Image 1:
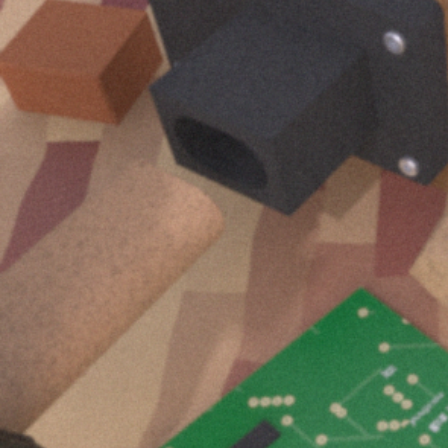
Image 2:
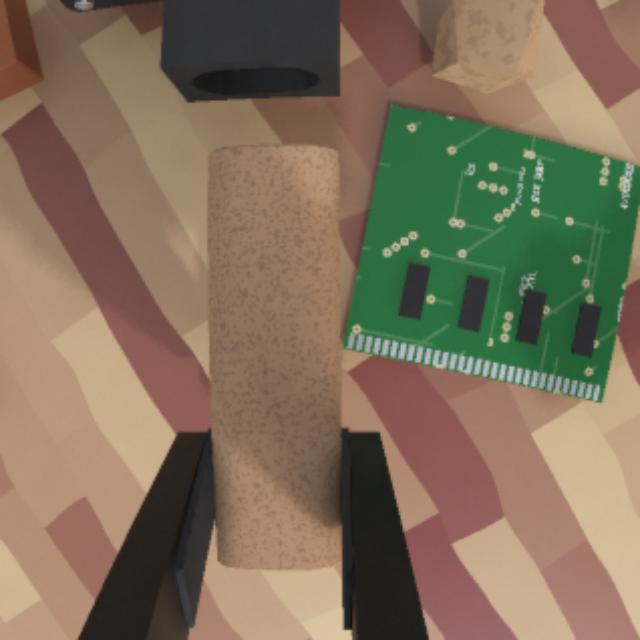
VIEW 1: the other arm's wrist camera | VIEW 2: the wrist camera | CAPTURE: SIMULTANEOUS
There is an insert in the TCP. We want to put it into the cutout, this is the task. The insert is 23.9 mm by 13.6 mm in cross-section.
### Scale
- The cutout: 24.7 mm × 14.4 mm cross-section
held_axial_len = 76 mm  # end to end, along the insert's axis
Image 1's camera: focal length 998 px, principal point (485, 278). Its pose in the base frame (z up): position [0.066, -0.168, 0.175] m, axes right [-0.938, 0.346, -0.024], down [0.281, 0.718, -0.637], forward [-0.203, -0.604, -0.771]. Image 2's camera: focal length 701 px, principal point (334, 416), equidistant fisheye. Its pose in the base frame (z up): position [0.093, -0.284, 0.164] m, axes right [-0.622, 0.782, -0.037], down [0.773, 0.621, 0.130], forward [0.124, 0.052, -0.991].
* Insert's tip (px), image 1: (178, 196)
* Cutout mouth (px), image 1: (219, 153)
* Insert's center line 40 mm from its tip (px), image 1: (21, 343)
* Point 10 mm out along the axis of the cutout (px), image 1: (186, 183)
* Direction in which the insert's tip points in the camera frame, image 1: [0.51, -0.67, 0.54]
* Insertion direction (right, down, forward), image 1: [0.52, -0.67, 0.53]
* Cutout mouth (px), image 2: (255, 81)
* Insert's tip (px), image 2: (272, 152)
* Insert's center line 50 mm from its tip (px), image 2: (276, 424)
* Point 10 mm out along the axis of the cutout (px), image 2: (254, 129)
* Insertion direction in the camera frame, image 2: [0.00, -0.99, -0.13]
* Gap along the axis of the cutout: 15.5 mm
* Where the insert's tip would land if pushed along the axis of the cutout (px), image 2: (274, 74)
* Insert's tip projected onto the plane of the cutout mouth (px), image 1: (231, 148)
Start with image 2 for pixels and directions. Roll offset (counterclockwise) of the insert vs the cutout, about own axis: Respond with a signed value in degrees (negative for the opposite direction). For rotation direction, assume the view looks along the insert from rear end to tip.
-2
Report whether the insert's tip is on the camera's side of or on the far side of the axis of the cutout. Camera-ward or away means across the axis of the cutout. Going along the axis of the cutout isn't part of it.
Camera's side
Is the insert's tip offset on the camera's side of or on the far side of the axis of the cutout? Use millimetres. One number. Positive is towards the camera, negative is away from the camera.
3.8
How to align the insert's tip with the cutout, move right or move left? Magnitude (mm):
Left, 3.5 mm
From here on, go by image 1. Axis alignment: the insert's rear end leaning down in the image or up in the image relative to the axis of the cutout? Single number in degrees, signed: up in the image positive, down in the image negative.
0
